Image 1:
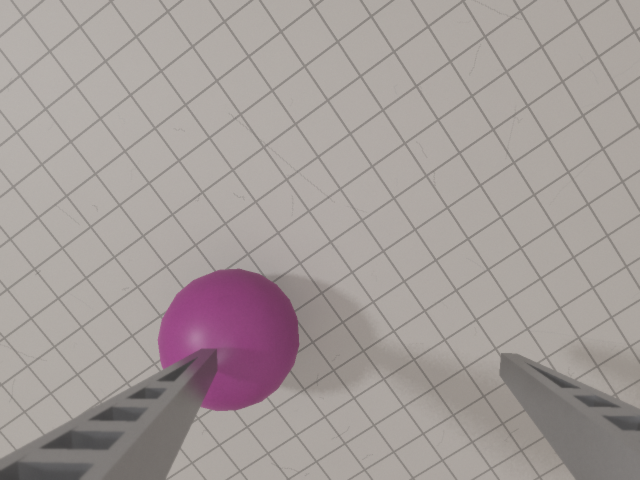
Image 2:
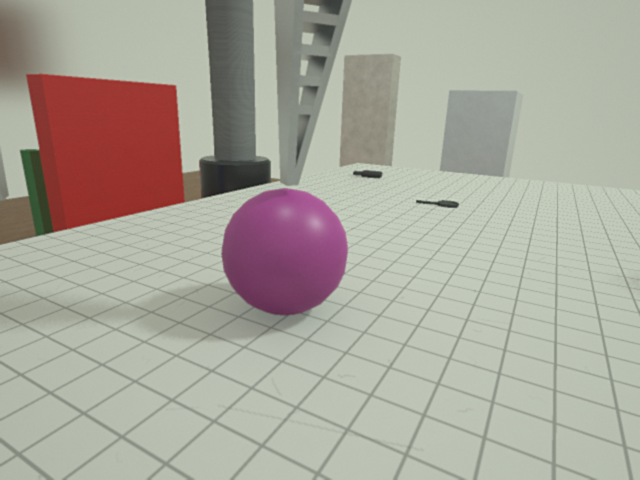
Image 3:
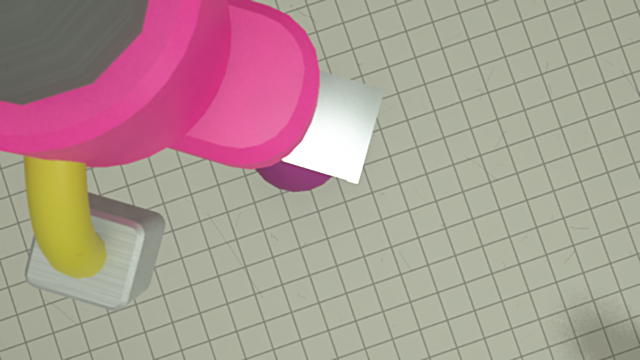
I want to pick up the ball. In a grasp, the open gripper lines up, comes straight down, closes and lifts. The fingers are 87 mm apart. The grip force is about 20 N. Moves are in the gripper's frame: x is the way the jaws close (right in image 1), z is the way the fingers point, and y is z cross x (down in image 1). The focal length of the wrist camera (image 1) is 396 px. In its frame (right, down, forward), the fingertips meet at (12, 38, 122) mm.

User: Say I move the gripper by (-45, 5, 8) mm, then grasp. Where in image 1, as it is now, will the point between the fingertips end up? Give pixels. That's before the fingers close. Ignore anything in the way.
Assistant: (218, 362)

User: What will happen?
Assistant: It slips out of the fingers as they lift.

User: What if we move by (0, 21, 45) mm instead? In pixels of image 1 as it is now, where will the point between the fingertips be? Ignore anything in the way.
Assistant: (348, 361)

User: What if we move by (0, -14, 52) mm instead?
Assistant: (349, 278)
